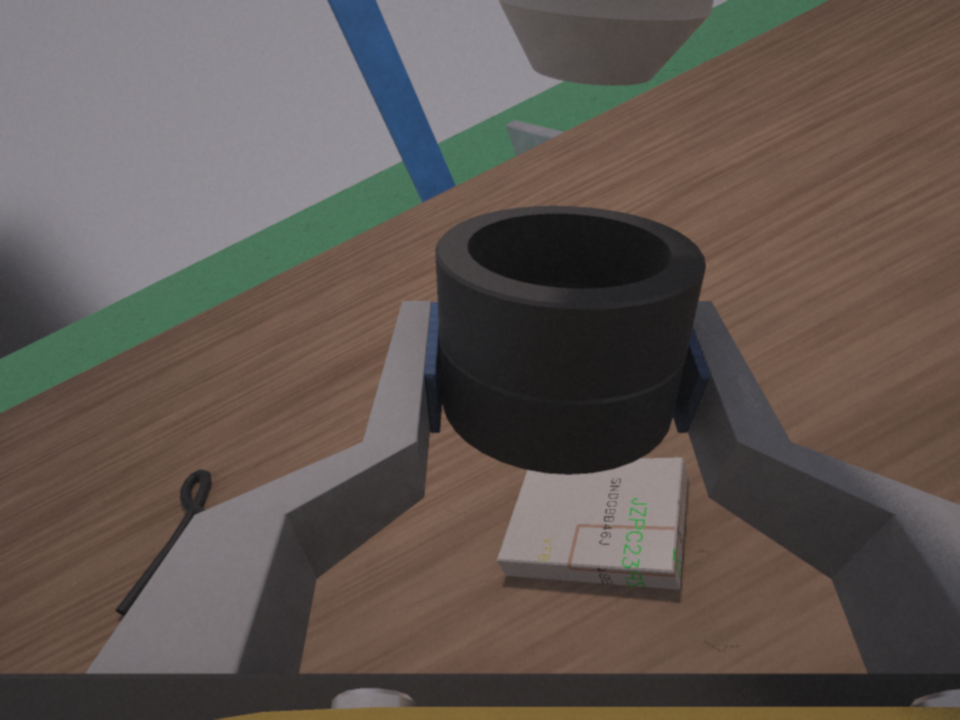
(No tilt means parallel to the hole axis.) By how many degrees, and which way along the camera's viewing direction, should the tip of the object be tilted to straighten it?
5° toward the camera

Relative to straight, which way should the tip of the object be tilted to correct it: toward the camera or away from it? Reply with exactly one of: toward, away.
toward

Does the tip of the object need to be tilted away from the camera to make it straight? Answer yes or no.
no

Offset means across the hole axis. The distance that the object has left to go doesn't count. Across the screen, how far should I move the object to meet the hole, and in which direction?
1.1 mm to the left

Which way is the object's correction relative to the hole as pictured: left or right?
Left

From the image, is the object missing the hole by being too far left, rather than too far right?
No

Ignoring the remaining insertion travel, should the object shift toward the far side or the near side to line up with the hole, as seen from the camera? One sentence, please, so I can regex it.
It should shift toward the near side.

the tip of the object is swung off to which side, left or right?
left

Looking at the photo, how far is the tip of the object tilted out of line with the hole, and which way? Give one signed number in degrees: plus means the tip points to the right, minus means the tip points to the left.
-4°
